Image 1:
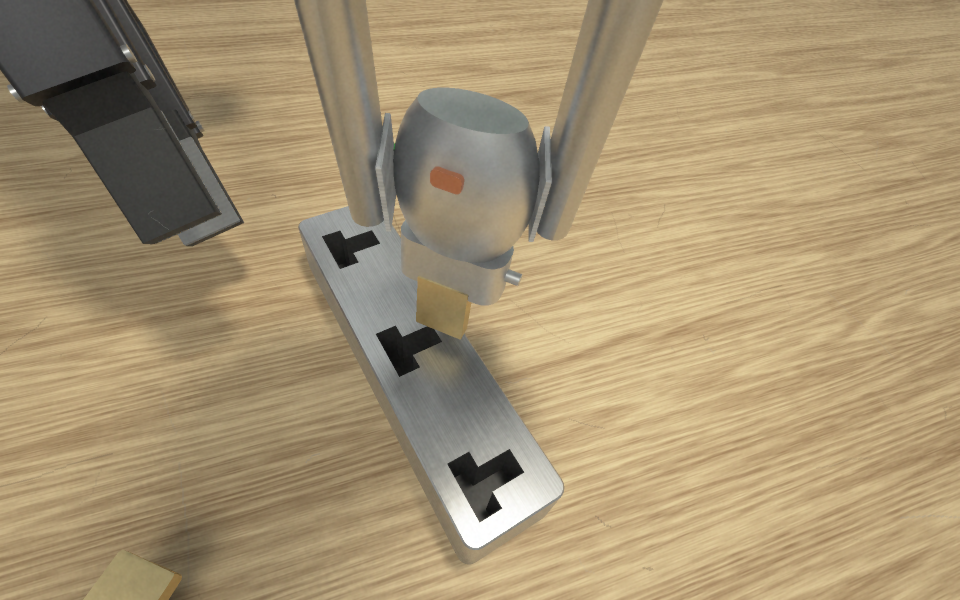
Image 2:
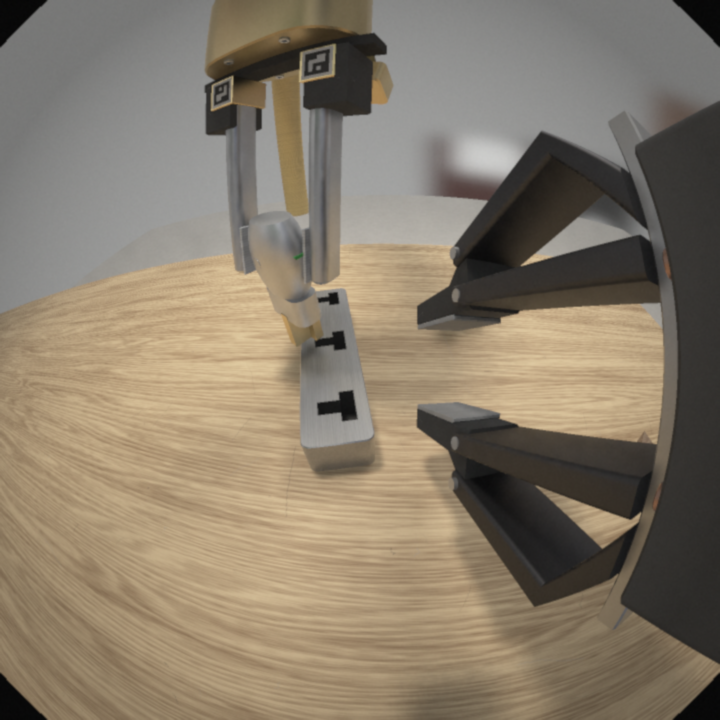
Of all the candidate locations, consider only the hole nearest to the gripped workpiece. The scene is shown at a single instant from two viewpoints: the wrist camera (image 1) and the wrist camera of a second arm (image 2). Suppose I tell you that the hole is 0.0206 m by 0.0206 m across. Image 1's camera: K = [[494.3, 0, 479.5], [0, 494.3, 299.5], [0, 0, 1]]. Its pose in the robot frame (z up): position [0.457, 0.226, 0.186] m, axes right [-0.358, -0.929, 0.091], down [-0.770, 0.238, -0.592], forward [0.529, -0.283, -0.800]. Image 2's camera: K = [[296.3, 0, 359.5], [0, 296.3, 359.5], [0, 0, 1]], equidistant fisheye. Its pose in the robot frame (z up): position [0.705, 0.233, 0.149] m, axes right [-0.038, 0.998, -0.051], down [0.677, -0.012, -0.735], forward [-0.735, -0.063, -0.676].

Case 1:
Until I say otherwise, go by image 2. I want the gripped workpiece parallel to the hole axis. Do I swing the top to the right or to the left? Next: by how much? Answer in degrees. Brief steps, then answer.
Tip at (304, 337)
50 mm back along its center line: (284, 271)
If it were straight, that would be at (291, 268)
The difference has a component of 6.6 px to the left
At about 1.79 px/mm, that's 6.6 / 1.79 = 3.7 mm
Its top leans asin(3.7 / 50) = 4° that way, so its tip points to the right
Final answer: Right, 4 deg
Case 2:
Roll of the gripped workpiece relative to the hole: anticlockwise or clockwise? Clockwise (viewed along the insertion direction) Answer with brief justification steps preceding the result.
Across its tip, its midline runs from (294, 344) to (315, 330)
Matched to the hole, that would run from (292, 340) to (317, 335)
So it's rolled about 37° anticlockwise
Final answer: Anticlockwise
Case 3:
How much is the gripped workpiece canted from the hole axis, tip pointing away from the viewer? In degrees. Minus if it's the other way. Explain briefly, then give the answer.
Tip at (304, 337)
50 mm back along its center line: (284, 271)
If it were straight, that would be at (291, 268)
The difference has a component of 1.7 px toward the viewer
At about 0.71 px/mm, that's 1.7 / 0.71 = 2.4 mm
Its top leans asin(2.4 / 50) = 3° that way, so its tip points away from the viewer
Final answer: 3
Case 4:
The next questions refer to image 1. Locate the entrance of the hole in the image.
(412, 343)
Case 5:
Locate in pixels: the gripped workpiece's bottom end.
(448, 314)
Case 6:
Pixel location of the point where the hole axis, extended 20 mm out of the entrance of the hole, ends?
(411, 313)
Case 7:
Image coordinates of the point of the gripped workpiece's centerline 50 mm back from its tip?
(460, 210)
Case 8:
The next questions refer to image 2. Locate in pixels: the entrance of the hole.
(329, 341)
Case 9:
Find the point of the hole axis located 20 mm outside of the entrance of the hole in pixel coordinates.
(326, 316)
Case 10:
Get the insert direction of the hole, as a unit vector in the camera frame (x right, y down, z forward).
[0.05, 0.74, 0.68]
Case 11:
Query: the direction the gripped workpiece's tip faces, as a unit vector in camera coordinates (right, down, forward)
[0.11, 0.69, 0.72]
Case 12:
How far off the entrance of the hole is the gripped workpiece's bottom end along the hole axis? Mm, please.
6.8 mm
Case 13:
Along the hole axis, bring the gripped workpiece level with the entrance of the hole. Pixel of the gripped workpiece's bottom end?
(306, 345)
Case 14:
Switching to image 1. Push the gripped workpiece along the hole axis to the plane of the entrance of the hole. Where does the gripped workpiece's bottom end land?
(447, 324)
